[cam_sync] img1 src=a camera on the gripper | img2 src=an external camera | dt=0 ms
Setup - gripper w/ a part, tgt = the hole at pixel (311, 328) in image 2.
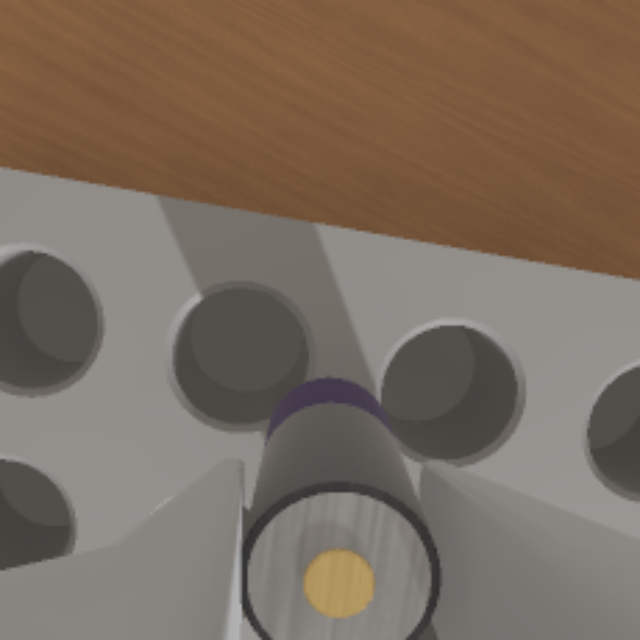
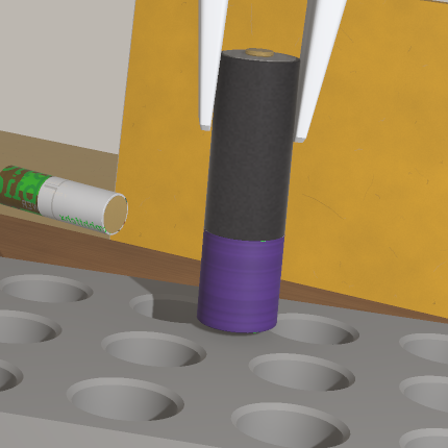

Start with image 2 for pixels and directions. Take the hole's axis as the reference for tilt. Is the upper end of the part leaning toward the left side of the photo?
Yes
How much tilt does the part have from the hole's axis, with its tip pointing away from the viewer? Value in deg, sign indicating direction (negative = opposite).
1.2
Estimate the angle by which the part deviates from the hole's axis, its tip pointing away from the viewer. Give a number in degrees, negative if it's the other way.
1.2
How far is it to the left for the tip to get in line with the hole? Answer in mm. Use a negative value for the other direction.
-19.7
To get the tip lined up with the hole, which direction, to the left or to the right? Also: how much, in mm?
Right, 19.7 mm
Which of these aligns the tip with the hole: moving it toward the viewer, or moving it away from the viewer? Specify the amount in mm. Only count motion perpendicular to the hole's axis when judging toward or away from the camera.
Away, 9.6 mm
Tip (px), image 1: (328, 438)
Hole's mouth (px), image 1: (450, 394)
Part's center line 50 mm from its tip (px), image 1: (334, 524)
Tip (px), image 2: (236, 320)
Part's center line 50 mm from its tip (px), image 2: (252, 132)
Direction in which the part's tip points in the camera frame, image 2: [-0.08, 0.99, 0.15]
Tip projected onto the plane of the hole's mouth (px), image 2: (235, 328)
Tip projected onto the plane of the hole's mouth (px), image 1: (328, 435)
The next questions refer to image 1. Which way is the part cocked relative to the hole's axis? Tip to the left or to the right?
Right
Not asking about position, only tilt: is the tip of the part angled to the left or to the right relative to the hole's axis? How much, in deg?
Right, 2.1°
